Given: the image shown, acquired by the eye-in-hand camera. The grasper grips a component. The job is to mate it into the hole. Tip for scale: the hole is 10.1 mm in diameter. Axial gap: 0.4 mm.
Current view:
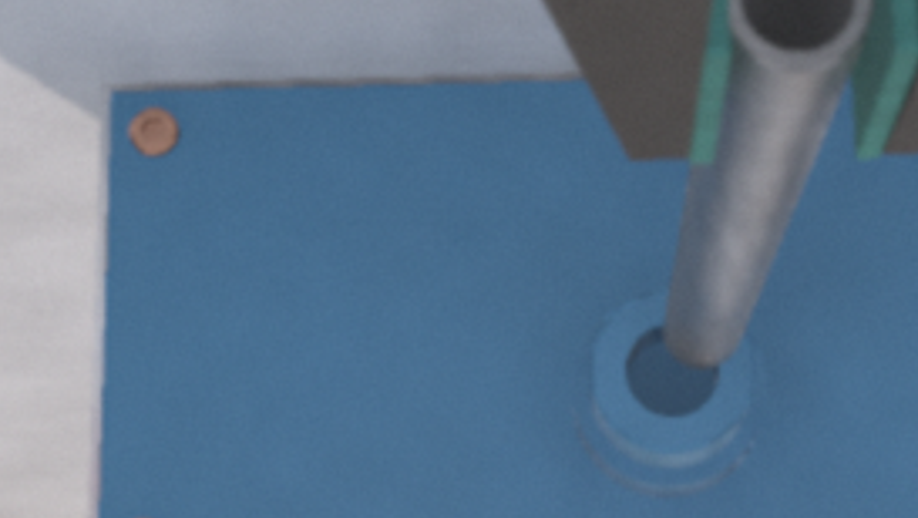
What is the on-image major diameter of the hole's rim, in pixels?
95 px
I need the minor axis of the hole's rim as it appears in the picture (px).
93 px
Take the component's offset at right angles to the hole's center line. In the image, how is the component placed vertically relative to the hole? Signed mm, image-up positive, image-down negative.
+4.3 mm
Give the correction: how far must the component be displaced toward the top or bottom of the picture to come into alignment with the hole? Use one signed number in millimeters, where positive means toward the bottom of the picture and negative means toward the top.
+4.3 mm
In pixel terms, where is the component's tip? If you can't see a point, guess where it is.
[702, 330]
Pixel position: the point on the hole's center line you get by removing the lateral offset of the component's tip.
[672, 369]
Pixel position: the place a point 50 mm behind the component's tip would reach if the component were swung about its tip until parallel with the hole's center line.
[723, 223]
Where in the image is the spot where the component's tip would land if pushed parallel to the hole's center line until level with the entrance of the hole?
[702, 331]
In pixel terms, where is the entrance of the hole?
[672, 370]
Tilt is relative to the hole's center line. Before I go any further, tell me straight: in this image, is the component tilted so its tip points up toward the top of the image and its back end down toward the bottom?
Yes
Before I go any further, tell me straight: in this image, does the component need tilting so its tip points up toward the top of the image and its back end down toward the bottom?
No
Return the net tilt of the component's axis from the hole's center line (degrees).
3 deg
